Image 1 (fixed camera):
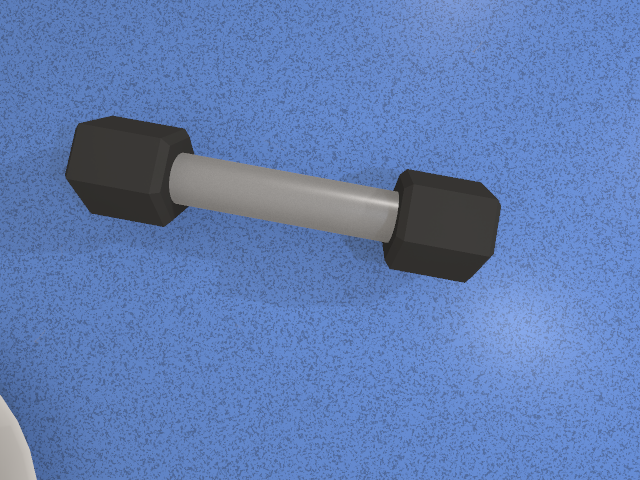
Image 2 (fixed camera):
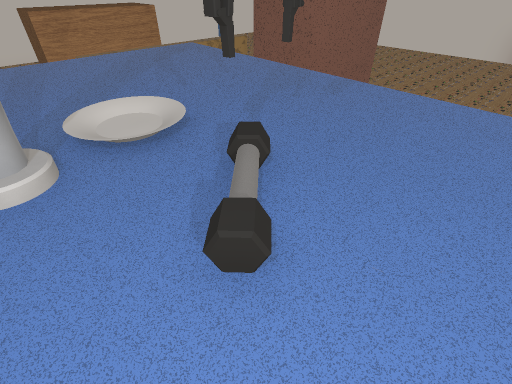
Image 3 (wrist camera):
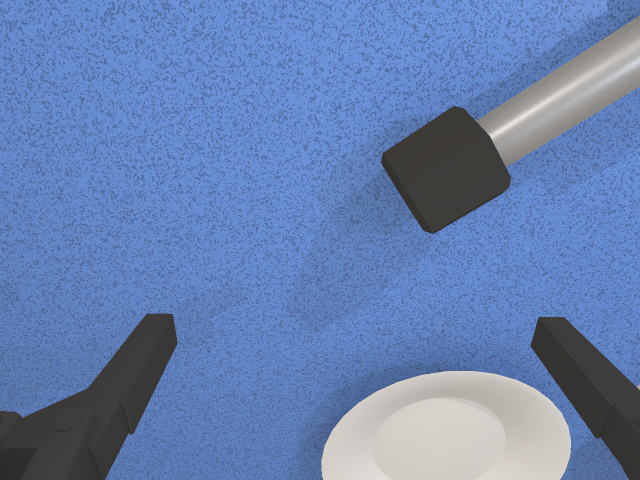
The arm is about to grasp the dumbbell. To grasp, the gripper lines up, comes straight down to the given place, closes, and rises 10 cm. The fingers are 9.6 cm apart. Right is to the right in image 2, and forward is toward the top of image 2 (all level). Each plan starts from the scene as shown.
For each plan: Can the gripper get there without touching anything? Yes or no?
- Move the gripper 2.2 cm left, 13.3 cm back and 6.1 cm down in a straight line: Yes
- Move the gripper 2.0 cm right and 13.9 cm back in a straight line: Yes
